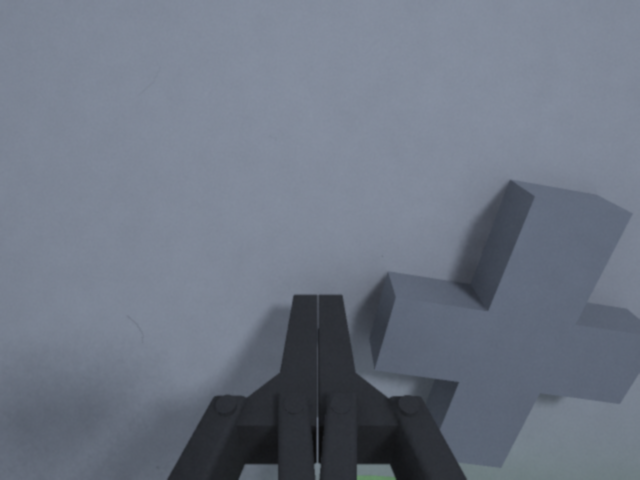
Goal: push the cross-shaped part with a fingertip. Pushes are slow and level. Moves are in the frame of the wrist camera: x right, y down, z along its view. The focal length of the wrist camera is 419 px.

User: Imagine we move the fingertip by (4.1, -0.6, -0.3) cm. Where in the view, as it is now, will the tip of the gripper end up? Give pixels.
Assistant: (453, 295)

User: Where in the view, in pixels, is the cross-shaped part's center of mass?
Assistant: (505, 338)

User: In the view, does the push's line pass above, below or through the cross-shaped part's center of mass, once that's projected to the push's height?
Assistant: Above it

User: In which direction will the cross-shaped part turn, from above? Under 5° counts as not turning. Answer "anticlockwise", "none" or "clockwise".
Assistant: clockwise
